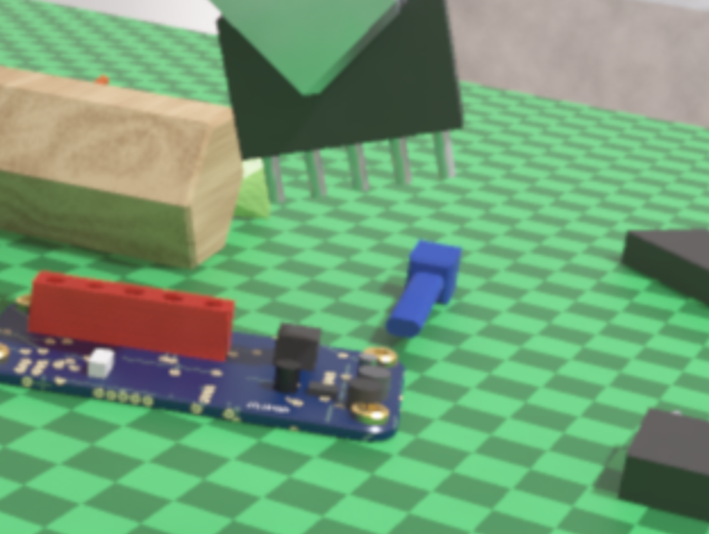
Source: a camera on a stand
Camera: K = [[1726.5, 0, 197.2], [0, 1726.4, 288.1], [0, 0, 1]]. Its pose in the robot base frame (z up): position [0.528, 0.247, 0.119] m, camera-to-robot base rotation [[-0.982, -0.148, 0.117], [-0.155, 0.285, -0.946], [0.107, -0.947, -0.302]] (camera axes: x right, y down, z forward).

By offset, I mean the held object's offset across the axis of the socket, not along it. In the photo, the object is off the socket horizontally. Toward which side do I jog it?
The left side
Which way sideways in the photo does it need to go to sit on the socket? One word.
left
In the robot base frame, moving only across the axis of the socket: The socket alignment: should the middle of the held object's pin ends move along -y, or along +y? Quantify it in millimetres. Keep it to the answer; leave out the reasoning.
-y, 8 mm
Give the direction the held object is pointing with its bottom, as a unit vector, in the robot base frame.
[-0.29, -0.02, -0.96]
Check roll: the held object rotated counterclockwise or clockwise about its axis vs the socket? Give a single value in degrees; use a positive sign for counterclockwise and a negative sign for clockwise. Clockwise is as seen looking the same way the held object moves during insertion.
-1
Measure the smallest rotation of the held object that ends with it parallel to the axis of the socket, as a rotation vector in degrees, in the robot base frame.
[1, -17, 0]
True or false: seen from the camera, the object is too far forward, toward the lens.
True
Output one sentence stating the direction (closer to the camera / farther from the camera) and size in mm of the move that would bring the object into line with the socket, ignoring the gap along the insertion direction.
Move it 13 mm farther from the camera.
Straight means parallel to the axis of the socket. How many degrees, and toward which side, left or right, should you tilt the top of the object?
17 degrees, right
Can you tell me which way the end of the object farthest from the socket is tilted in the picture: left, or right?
Left
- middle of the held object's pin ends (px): (361, 188)
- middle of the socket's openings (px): (134, 291)
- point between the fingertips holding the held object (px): (364, 43)
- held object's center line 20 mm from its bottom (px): (343, 84)
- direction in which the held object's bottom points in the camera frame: [0.19, 0.94, 0.28]
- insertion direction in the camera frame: [-0.11, 0.95, 0.30]
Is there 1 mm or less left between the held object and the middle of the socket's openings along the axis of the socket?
no
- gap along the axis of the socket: 29 mm
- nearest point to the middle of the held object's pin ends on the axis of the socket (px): (148, 148)
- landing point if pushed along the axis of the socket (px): (340, 336)
